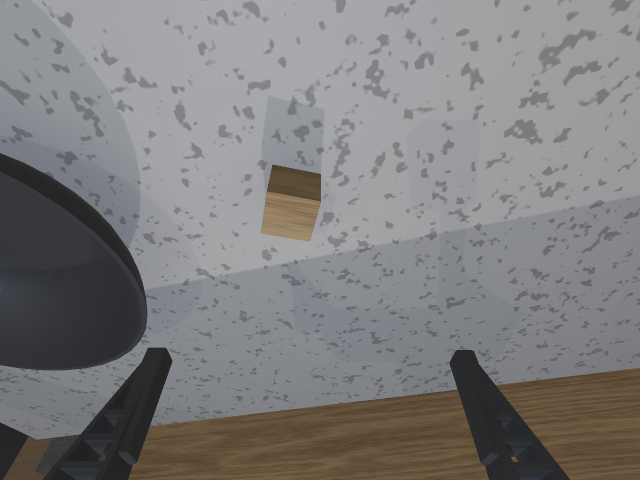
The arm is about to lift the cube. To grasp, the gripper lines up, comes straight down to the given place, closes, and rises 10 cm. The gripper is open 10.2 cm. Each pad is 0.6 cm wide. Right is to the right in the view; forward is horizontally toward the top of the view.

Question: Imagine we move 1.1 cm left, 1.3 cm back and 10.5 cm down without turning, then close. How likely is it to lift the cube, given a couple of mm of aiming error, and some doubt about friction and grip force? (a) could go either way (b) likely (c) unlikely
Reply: b
